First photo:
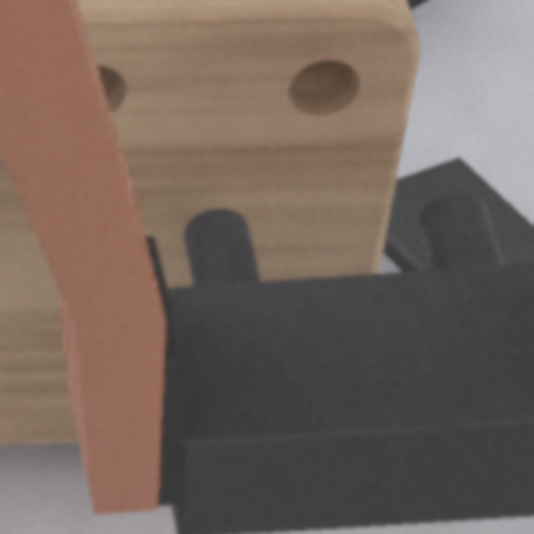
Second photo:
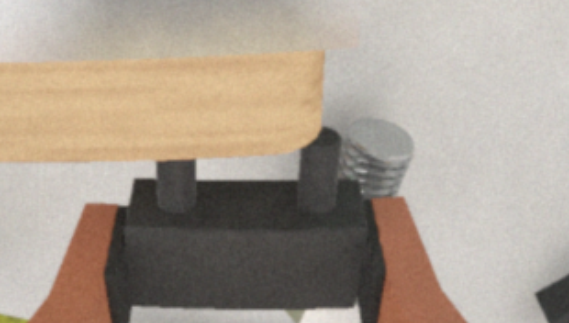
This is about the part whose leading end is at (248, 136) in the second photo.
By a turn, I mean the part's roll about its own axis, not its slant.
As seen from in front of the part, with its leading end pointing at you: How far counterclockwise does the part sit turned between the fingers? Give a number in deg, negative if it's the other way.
-1

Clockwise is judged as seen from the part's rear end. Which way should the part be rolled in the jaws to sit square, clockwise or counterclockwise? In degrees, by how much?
1° clockwise
